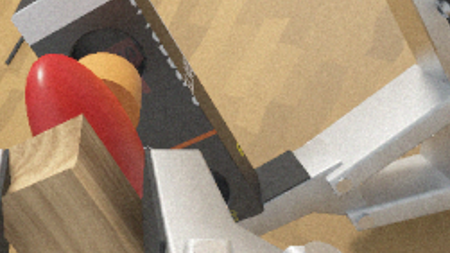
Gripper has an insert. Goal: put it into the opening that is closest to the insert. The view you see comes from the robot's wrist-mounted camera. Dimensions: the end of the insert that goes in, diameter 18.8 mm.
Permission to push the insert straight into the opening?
Yes. It's lined up and straight, so slide it straight in.
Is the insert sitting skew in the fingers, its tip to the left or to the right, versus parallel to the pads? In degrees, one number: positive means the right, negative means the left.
7
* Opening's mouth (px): (107, 64)
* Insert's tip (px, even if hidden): (104, 85)
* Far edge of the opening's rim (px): (101, 96)
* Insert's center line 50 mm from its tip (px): (79, 213)
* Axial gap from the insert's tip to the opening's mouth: 11 mm
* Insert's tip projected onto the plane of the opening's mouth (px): (107, 65)
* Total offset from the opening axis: 0 mm
